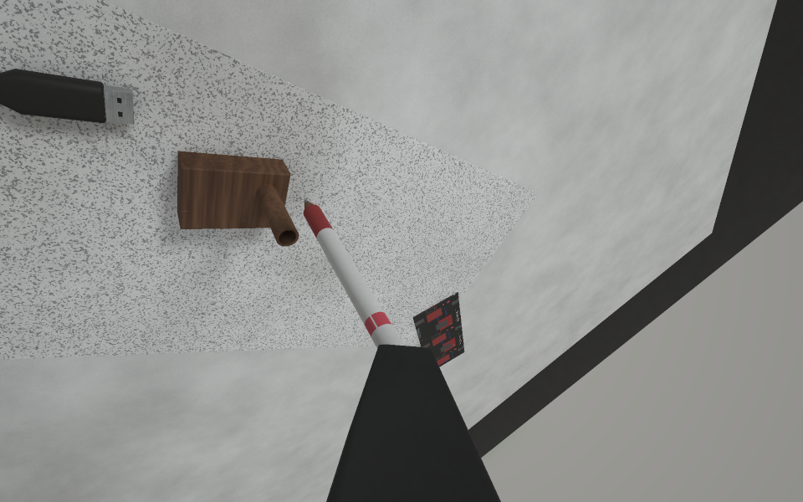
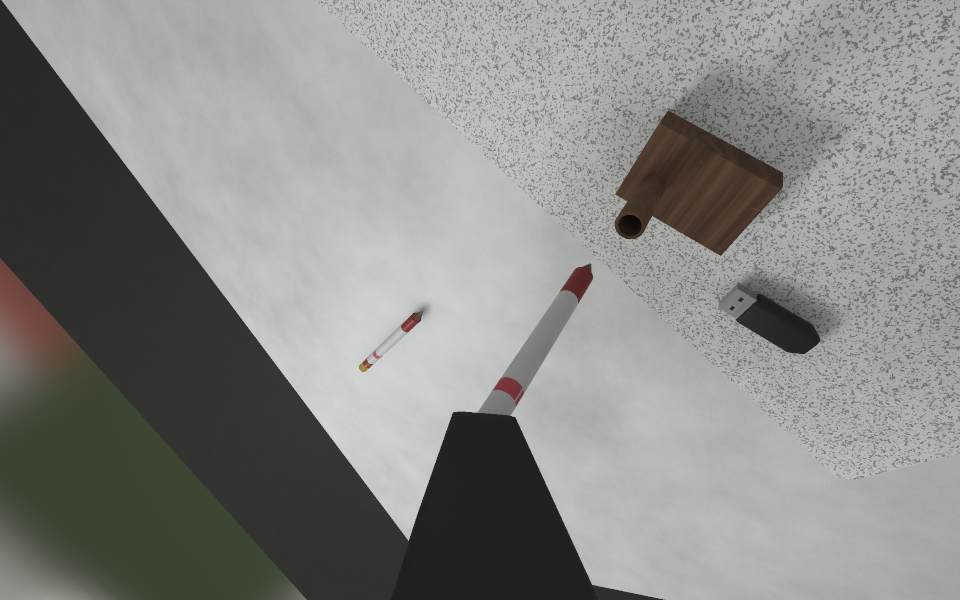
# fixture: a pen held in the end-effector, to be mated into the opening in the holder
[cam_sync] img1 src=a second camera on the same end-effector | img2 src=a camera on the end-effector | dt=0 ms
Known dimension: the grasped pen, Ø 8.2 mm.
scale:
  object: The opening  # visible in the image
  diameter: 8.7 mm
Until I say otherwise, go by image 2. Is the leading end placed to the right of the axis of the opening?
No
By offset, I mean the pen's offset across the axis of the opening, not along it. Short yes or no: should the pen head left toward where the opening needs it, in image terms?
No
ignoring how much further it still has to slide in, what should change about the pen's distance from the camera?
make it closer
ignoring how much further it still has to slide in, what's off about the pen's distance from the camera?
it's too far
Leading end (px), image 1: [305, 200]
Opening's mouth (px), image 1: [287, 237]
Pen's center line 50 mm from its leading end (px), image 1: [344, 268]
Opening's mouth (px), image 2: [629, 225]
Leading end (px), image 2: [590, 264]
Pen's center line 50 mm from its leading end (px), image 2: [546, 333]
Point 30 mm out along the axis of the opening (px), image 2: [608, 261]
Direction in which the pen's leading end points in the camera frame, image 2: [0.47, -0.52, 0.72]
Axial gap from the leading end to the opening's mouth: 2 mm
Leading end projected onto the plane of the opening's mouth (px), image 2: [591, 262]
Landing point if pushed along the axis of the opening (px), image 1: [304, 198]
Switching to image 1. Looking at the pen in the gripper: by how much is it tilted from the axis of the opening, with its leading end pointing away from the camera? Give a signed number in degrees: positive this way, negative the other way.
0
